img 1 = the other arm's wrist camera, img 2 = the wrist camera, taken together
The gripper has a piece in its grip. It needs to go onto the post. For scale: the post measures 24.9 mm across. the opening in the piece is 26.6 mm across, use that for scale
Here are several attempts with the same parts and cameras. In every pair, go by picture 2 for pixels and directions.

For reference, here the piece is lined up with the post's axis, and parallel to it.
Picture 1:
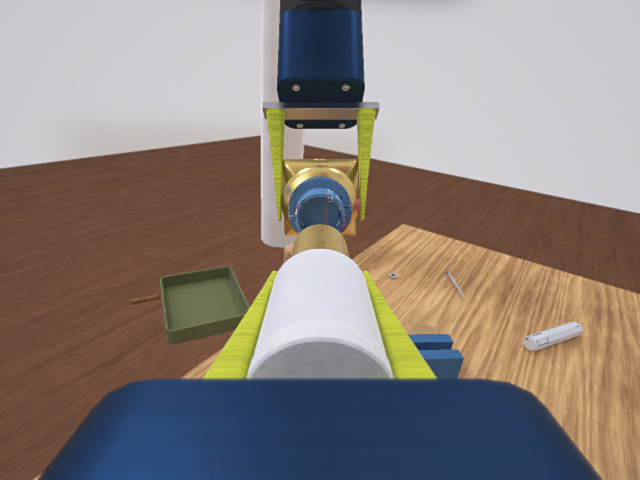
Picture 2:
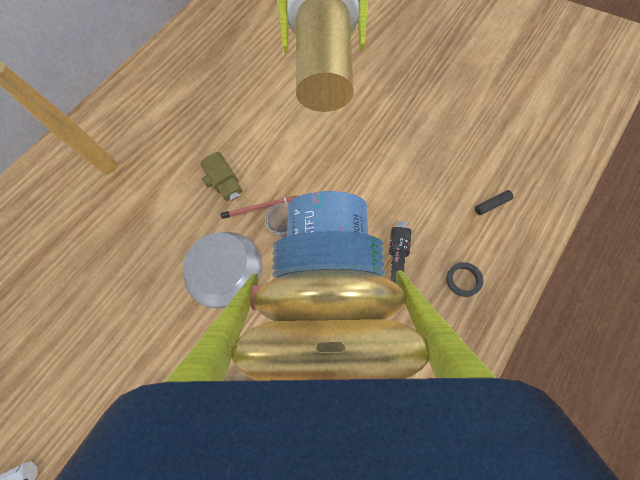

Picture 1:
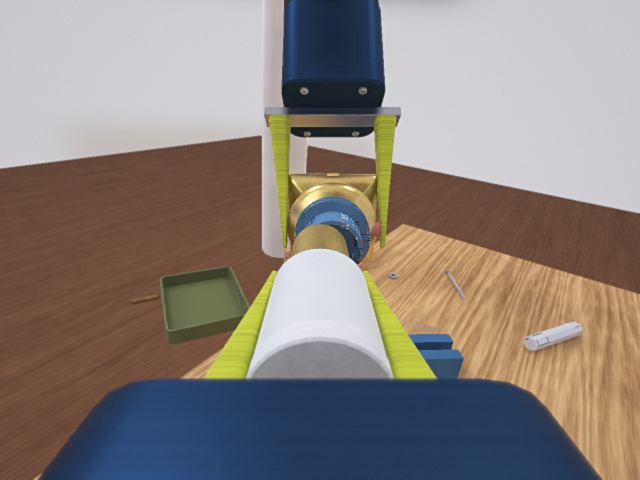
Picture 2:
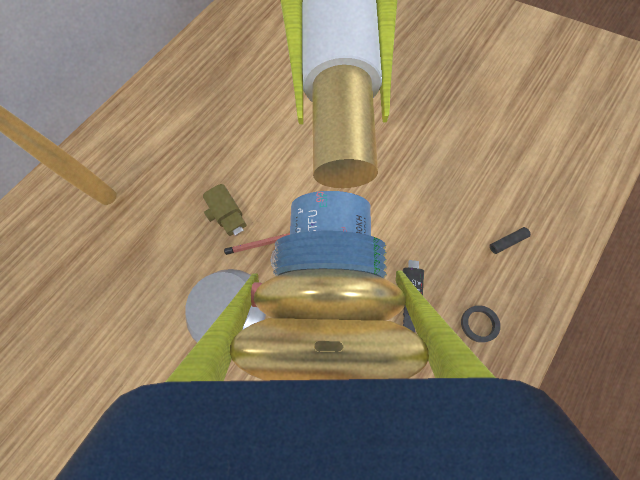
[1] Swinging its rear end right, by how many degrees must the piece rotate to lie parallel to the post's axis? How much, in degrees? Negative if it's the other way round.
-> +2
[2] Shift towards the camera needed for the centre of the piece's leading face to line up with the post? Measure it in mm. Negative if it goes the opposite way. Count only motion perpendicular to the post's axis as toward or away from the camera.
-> +4.2
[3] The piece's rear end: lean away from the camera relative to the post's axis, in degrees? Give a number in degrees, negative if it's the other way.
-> 0
